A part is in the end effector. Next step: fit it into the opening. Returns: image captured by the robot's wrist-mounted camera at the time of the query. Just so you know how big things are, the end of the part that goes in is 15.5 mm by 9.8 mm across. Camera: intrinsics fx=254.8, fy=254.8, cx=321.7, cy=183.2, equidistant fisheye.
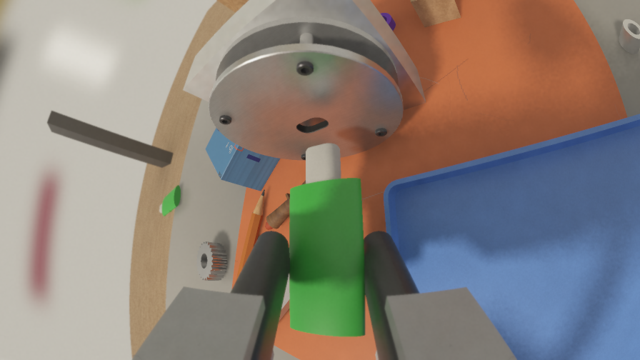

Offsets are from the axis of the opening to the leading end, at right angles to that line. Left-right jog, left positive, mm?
4.9 mm

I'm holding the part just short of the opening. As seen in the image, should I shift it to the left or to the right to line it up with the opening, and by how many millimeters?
To the left, 4.9 mm

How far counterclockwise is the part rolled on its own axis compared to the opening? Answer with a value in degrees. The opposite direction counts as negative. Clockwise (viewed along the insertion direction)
-11

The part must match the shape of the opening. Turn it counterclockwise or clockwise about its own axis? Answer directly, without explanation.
counterclockwise

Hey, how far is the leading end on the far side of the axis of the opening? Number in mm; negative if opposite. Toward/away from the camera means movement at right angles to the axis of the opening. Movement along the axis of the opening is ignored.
-3.5

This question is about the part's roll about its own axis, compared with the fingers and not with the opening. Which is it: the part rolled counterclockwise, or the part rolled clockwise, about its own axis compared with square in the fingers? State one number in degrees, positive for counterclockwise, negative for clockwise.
27

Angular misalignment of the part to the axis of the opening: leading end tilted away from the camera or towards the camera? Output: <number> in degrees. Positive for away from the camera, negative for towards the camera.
-1

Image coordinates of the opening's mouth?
(312, 125)

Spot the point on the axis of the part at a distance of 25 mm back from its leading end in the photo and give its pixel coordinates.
(323, 204)

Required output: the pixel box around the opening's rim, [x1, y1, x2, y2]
[296, 117, 327, 132]

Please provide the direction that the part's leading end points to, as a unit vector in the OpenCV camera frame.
[-0.01, -0.96, 0.29]

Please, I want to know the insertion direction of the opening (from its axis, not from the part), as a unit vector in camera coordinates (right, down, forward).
[0.00, -0.95, 0.31]

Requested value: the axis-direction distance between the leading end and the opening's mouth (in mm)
14.3

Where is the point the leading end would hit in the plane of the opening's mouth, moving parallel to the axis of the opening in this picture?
(322, 121)

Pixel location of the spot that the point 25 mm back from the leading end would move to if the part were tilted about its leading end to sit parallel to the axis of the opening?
(323, 204)

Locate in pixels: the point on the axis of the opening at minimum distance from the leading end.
(311, 152)
